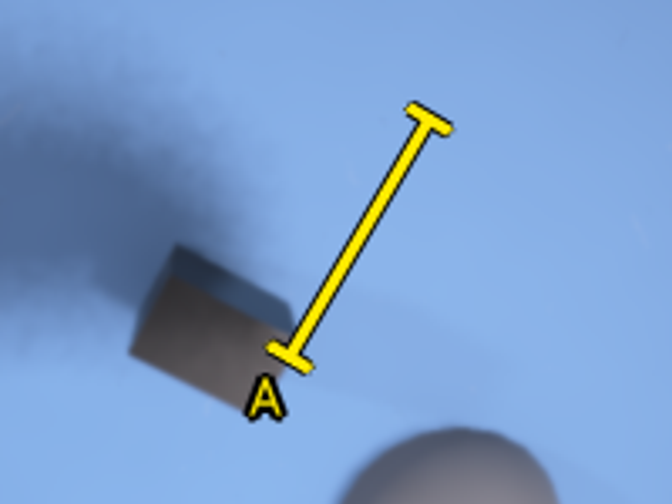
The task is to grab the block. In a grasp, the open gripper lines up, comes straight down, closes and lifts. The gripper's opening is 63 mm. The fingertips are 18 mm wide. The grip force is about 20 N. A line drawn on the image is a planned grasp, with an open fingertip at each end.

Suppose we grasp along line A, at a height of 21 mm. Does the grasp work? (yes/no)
no
